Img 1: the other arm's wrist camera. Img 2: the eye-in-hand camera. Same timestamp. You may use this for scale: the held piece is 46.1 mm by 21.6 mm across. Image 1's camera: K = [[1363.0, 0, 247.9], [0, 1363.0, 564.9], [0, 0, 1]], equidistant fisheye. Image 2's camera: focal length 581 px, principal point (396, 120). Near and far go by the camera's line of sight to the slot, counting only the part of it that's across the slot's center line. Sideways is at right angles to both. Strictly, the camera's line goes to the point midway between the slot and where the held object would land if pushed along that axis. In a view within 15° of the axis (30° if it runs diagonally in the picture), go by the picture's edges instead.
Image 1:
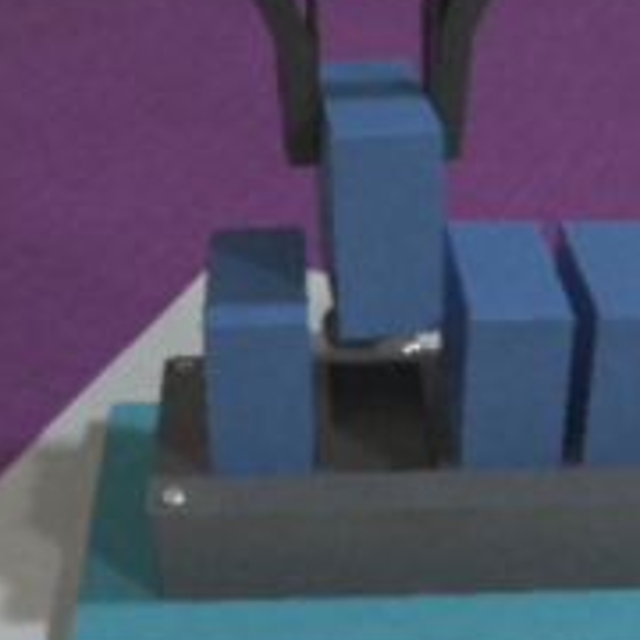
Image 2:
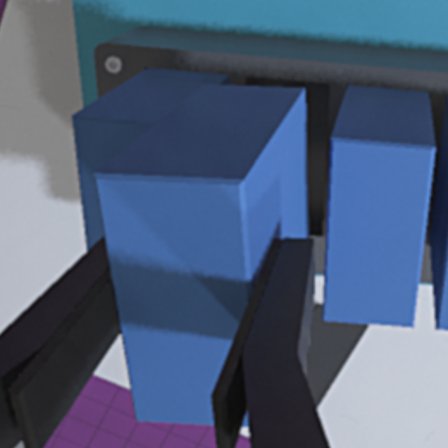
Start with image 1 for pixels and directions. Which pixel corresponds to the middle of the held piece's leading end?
(377, 287)

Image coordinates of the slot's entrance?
(379, 413)

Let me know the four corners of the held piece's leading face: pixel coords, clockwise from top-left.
(321, 247), (407, 241), (439, 332), (342, 340)

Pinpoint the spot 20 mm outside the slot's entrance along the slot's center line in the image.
(380, 337)

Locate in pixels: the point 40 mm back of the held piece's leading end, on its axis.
(371, 118)

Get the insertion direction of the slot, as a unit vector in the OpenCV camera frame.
[0.04, 0.78, 0.63]

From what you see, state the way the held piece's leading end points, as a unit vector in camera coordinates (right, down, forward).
[0.07, 0.78, 0.63]

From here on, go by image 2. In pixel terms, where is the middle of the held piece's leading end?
(261, 182)

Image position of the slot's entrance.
(286, 160)

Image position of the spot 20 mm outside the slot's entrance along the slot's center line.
(270, 193)

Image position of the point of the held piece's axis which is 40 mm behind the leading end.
(196, 291)

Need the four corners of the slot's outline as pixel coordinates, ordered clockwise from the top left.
(245, 76), (330, 83), (322, 237), (246, 230)

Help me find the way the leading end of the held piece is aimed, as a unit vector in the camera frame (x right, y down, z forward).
[0.05, -0.34, 0.94]

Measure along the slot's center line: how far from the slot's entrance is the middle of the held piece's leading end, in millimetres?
28.6 mm

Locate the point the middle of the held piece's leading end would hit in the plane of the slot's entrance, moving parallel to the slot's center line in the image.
(285, 136)

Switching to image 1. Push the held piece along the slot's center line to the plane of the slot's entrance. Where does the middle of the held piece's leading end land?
(376, 396)

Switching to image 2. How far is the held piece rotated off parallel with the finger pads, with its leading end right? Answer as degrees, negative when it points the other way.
2

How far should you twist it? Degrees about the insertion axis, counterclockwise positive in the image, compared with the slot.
-3

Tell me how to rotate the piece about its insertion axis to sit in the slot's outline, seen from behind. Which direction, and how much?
Clockwise, 3 degrees

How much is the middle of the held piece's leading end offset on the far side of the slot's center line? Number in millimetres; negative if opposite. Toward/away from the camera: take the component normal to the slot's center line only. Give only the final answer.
-6.6

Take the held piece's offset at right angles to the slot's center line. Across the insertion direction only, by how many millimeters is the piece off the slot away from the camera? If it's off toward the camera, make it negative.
-6.6 mm

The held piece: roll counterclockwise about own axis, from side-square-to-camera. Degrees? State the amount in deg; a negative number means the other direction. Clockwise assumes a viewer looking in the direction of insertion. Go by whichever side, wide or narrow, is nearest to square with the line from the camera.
30

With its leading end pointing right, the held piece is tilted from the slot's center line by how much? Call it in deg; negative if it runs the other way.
2

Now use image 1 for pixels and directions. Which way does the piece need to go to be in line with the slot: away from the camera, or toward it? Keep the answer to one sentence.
It needs to go toward the camera.

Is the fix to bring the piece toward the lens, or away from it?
Toward the lens, 7.2 mm.
